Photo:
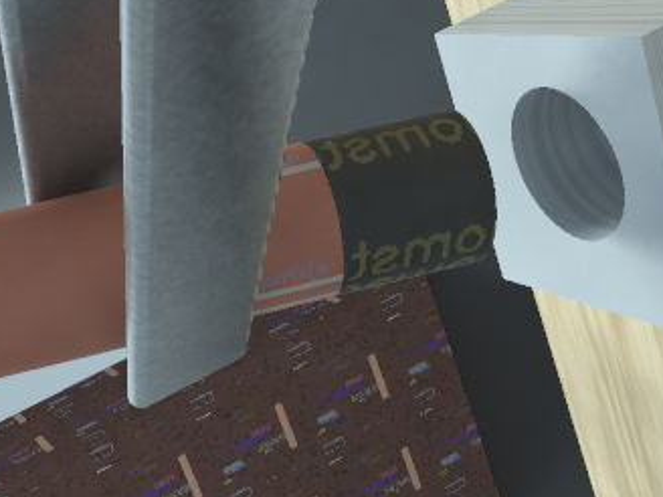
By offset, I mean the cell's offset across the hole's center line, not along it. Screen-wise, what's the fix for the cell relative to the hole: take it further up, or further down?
Take it further down on the screen.
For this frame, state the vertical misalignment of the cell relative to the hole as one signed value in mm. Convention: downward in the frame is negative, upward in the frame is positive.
+3.4 mm
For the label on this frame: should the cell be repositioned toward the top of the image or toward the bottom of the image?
Bottom
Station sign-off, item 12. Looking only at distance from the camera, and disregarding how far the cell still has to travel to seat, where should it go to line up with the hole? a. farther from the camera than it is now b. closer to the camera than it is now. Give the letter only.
b
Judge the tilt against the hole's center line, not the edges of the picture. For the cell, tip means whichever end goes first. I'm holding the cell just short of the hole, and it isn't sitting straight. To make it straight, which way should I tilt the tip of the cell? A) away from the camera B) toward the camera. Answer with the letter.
A
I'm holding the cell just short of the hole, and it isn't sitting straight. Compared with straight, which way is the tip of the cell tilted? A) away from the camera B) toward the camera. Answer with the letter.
B
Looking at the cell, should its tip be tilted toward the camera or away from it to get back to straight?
away
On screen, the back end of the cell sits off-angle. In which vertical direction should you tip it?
Down
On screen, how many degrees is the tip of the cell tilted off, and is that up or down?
13°, down
